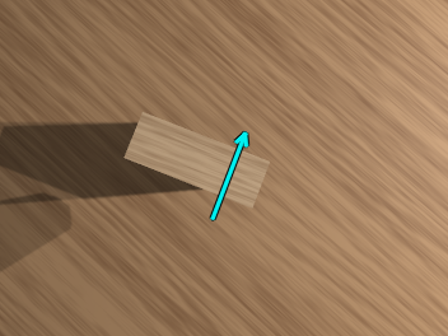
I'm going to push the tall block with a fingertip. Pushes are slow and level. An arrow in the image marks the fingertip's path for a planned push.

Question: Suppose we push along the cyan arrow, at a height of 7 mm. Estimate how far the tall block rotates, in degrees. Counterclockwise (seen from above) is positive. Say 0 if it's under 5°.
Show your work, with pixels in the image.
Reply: The push goes from [212, 218] to [245, 134].
In the image, it goes mostly up.
The center of mass is at [200, 156].
The push's line passes right of the center of mass.
Pushing up, right of the center of mass, turns it counterclockwise.
Answer: 52
